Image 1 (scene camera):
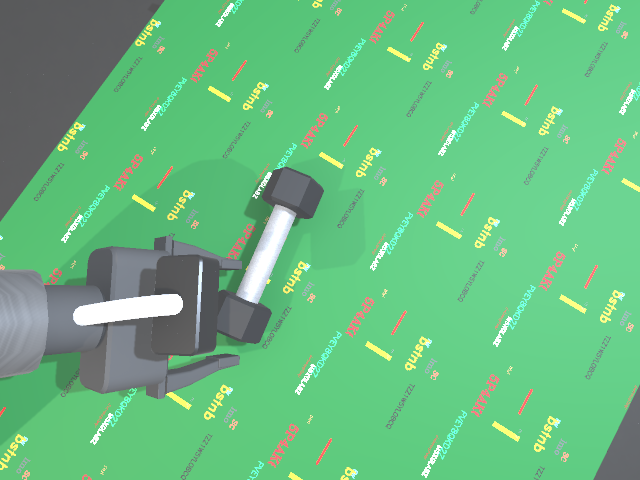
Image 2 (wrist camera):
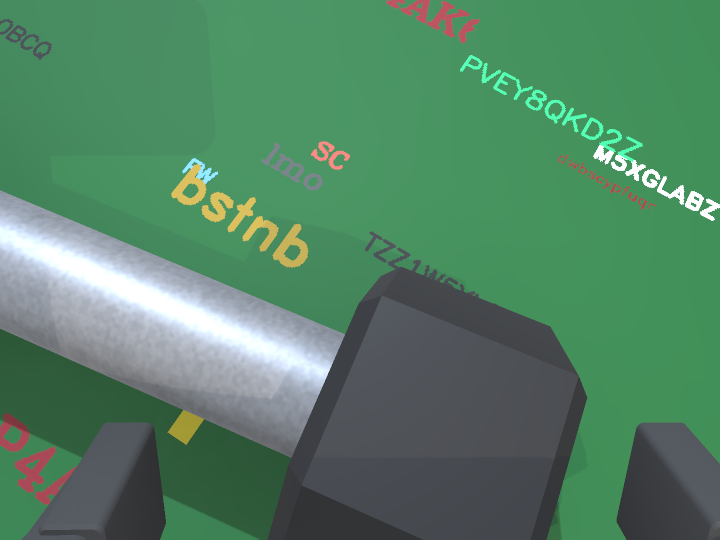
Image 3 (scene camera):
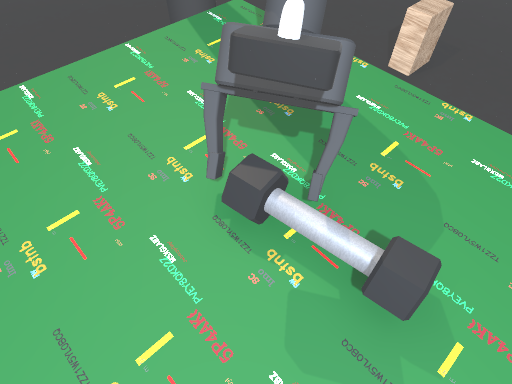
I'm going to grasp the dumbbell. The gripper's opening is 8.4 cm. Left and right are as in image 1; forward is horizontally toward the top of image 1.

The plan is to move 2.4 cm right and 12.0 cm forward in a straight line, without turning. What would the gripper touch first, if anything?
The dumbbell
